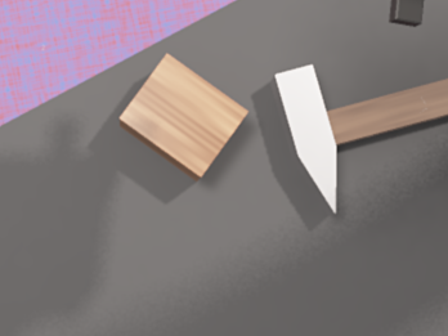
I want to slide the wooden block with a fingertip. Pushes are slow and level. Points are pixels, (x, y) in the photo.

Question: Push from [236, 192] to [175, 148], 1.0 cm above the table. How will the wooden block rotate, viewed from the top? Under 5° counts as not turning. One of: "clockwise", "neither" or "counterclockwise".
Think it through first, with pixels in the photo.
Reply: In the photo, it goes mostly left.
The center of mass is at [182, 119].
The push's line passes below the center of mass.
Pushing left, below the center of mass, turns it clockwise.
Answer: clockwise
